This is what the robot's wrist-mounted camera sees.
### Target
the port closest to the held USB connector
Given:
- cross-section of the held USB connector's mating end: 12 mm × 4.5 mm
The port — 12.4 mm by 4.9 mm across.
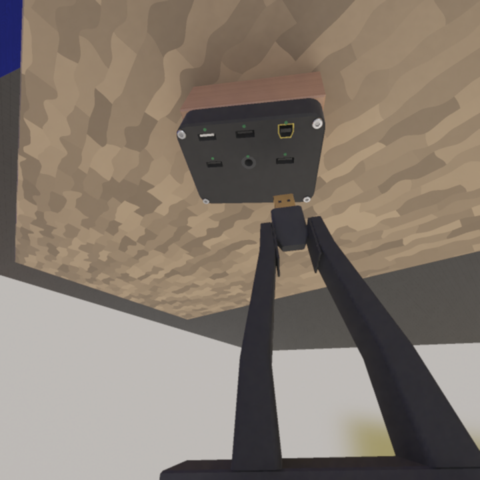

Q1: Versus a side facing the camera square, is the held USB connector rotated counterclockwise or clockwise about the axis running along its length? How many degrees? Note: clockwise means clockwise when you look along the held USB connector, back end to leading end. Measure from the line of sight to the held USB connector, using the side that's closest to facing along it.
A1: Clockwise, 9 degrees
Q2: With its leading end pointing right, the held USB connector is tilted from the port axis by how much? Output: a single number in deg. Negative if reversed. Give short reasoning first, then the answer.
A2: Leading end at x=282, y=197
30 mm back along its center line: x=291, y=236
If it were straight, that would be at x=282, y=235
The difference has a component of 8.9 px right
At about 1.86 px/mm, that's 8.9 / 1.86 = 4.8 mm
Its back end leans asin(4.8 / 30) = 9° that way, so its leading end points left
Final answer: -9
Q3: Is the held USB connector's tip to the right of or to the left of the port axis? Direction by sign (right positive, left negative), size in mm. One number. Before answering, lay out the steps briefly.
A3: Leading end at x=282, y=197, port at x=285, y=160
Gap along the axis ≈ 33.3 mm
Pushed straight in, it lands at x=283, y=164
Its miss has a component of 1.9 px left
Scale that way ≈ 1.44 px/mm
Offset = 1.9 / 1.44 = 1.3 mm
Final answer: -1.3
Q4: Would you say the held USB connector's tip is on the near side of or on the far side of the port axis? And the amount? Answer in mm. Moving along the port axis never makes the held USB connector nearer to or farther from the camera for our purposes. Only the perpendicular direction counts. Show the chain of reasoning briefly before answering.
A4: Leading end at x=282, y=197, port at x=285, y=160
Gap along the axis ≈ 33.3 mm
Pushed straight in, it lands at x=283, y=164
Its miss has a component of 3.7 px to the far side
Scale that way ≈ 1.22 px/mm
Offset = 3.7 / 1.22 = 3.0 mm
Final answer: Far side, 3.0 mm
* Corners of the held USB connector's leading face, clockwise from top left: x=273, y=195, x=292, y=193, x=292, y=198, x=273, y=200
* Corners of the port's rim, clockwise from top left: x=276, y=158, x=294, y=157, x=293, y=163, x=276, y=164
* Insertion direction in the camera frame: [0.12, -0.81, 0.57]
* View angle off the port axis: 35 degrees
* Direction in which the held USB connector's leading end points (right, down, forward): [-0.04, -0.83, 0.56]
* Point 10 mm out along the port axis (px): x=285, y=169
